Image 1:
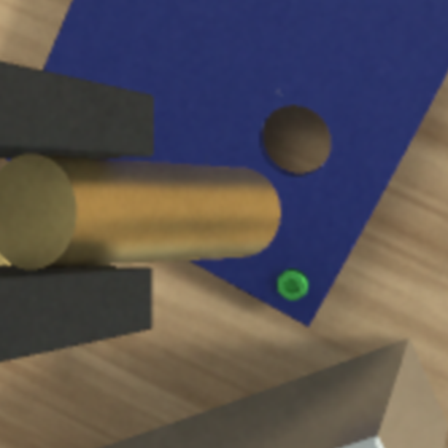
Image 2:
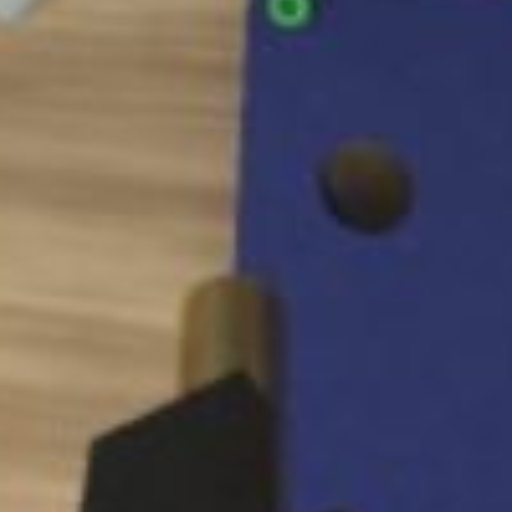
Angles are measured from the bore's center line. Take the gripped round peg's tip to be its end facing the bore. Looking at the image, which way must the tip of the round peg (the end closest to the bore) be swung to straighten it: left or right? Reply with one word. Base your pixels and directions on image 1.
left
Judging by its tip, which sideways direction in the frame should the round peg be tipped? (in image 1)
Left
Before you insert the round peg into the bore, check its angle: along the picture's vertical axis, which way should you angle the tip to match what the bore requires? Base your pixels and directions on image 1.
Up
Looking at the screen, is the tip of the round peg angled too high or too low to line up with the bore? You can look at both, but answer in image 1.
Too low
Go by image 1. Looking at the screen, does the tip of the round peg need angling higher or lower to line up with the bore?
Higher
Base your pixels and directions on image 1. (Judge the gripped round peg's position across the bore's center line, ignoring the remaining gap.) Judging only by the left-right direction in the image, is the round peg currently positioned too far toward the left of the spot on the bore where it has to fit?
No
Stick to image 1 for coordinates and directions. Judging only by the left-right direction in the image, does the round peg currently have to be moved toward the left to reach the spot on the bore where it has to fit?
Yes
